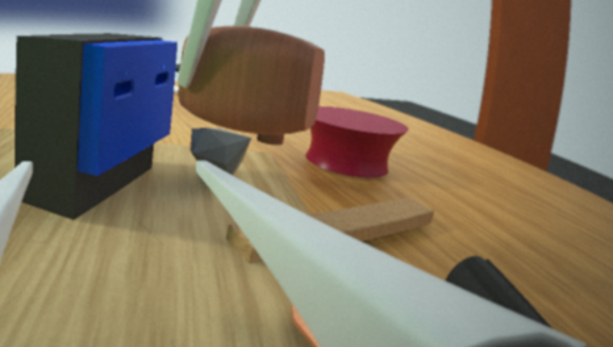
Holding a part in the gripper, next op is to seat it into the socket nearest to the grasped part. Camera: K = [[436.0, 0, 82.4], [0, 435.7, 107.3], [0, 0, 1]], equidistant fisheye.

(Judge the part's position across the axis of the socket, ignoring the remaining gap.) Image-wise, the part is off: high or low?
High
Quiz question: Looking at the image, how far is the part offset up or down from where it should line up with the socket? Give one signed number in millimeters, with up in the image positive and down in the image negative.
+12 mm
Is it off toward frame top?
Yes
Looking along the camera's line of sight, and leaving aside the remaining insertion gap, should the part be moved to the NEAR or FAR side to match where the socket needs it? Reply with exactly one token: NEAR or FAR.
FAR
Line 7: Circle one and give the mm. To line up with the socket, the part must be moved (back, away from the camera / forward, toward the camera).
Back, away from the camera, 5 mm
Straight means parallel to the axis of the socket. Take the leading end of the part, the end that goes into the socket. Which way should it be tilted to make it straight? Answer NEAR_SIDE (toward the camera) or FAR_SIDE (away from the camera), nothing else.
NEAR_SIDE
